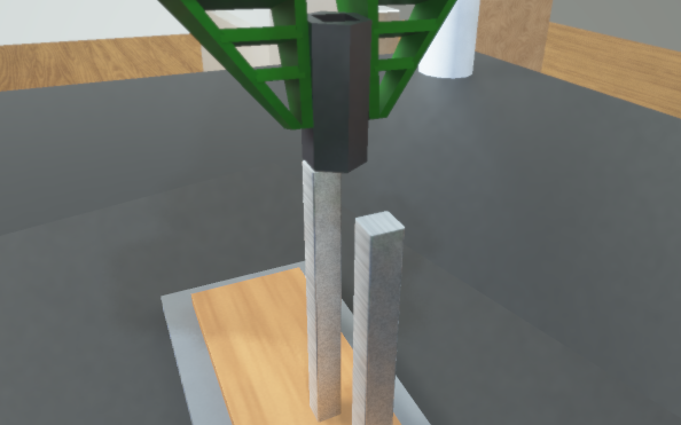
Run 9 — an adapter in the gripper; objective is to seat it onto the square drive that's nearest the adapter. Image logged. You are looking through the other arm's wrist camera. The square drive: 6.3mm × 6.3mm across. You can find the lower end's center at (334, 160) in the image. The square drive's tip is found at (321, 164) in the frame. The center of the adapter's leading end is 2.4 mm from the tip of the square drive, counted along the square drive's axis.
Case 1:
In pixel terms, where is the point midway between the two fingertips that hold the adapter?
(336, 123)

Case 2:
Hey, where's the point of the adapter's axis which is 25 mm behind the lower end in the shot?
(335, 31)

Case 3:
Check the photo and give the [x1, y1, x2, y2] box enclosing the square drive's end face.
[301, 156, 342, 173]

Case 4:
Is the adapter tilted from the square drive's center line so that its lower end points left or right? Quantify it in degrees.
0°

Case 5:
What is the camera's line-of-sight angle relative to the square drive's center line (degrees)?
66°

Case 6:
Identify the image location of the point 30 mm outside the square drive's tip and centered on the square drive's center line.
(319, 11)

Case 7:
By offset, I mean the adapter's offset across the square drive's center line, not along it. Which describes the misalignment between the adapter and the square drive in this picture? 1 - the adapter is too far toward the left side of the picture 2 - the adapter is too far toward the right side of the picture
2

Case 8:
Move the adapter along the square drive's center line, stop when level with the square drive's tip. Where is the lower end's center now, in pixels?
(334, 172)

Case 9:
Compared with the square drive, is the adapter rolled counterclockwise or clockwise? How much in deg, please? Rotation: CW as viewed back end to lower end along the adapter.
0°

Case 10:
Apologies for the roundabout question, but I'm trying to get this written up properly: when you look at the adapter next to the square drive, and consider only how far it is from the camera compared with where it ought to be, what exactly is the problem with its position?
It's too close to the camera

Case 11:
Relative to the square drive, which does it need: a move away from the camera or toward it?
away

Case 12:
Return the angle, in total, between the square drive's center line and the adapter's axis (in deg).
1°

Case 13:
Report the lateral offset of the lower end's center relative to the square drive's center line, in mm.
4 mm
